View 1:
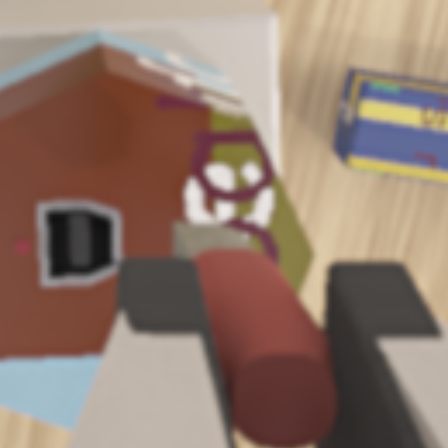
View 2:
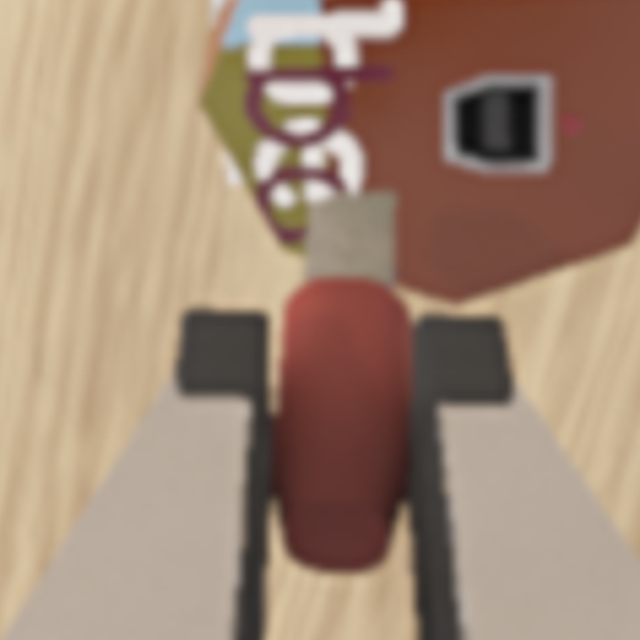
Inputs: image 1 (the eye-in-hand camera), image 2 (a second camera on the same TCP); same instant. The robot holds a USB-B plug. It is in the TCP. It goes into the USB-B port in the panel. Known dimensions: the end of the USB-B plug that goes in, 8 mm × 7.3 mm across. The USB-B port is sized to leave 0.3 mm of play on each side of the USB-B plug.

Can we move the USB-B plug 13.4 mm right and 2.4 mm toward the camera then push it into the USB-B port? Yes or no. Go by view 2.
No. Swing the USB-B plug's back end 6° toward the camera, pivoting on its tip. Roll it 3° counterclockwise, as seen from its back end. Then make that move, and slide it straight in.
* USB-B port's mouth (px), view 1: (80, 242)
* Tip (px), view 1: (208, 258)
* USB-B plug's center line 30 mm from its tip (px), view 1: (270, 375)
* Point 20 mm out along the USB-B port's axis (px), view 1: (86, 321)
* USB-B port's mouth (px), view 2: (496, 124)
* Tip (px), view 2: (352, 225)
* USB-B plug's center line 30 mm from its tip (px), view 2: (338, 487)
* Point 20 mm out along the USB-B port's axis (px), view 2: (512, 250)
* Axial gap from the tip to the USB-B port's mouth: 12.2 mm
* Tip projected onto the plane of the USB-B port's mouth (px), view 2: (353, 152)
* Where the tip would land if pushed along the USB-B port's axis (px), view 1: (193, 215)
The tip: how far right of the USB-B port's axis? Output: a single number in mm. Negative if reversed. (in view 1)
13.6
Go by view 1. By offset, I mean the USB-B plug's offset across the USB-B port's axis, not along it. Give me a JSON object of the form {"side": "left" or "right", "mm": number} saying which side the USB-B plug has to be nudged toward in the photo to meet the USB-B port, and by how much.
{"side": "left", "mm": 13.6}
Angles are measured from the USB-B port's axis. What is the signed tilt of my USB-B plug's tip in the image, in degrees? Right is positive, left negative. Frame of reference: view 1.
-3°
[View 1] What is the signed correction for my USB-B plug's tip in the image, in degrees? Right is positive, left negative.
3°
